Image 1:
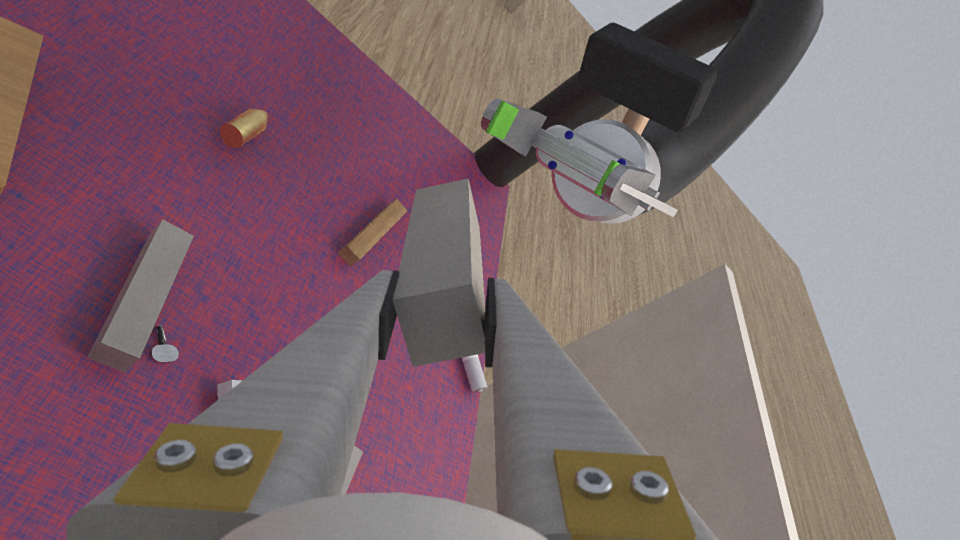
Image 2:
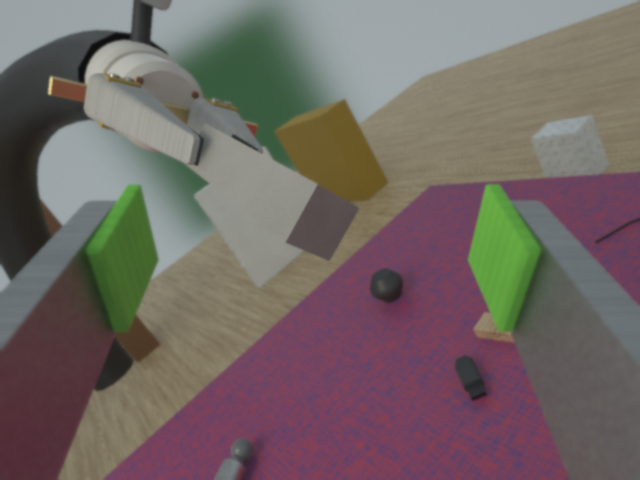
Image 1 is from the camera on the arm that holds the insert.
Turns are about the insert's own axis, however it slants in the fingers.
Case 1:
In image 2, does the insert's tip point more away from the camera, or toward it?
Toward
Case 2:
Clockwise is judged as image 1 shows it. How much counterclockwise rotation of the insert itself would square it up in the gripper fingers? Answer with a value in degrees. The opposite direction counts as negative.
-16
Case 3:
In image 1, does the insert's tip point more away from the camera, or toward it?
Away
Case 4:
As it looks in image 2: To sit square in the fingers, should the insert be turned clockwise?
No
